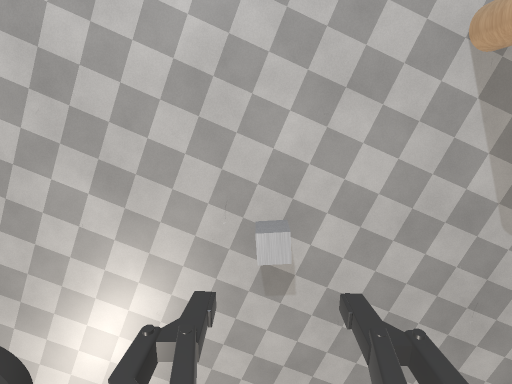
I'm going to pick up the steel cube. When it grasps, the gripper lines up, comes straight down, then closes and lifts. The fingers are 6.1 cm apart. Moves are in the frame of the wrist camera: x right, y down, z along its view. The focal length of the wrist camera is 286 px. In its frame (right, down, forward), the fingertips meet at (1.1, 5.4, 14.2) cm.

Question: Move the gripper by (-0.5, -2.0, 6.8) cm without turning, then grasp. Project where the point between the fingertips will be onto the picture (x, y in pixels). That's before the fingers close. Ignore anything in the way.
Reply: (263, 237)

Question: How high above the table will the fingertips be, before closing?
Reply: 0.6 cm

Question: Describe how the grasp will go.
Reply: It's held firmly, and lifts cleanly.
